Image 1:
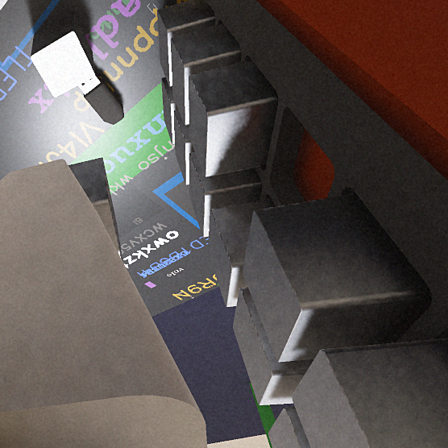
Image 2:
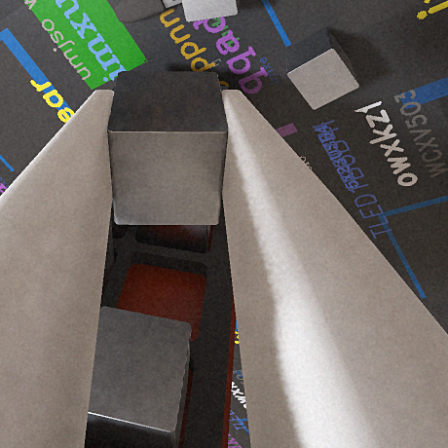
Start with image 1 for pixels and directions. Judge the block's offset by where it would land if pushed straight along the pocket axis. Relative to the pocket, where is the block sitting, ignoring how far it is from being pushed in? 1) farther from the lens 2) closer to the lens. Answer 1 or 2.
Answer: 2
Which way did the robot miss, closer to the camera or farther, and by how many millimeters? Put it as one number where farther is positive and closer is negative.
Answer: -4.1 mm
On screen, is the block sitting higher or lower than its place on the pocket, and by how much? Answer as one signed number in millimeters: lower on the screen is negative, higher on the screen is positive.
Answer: -0.9 mm
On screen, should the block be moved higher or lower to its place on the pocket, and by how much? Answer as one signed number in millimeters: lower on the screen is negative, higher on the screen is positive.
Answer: +0.9 mm
